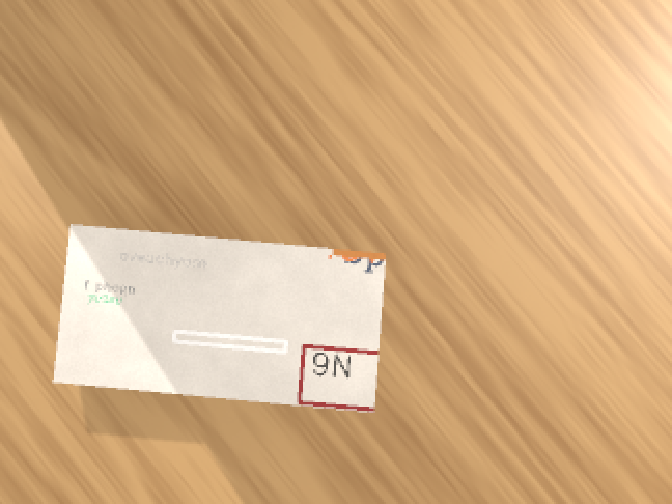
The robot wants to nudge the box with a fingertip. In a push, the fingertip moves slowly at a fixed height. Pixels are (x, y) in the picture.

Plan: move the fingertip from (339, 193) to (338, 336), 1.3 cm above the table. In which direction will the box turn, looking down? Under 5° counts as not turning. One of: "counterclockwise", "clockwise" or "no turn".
clockwise
